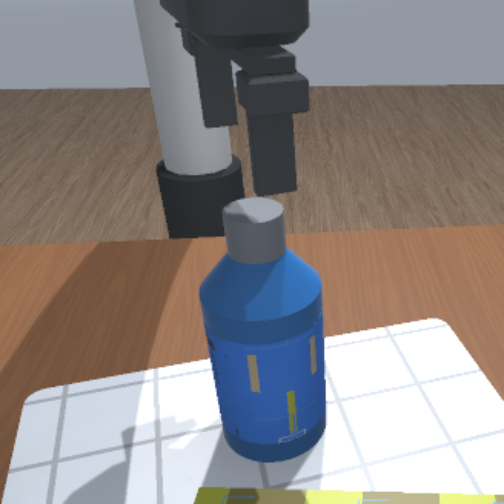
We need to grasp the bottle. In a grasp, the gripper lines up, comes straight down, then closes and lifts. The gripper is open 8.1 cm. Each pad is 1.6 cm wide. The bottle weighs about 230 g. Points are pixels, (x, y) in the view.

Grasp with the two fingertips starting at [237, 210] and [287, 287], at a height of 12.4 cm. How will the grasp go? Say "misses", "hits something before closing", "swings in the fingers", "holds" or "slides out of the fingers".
holds
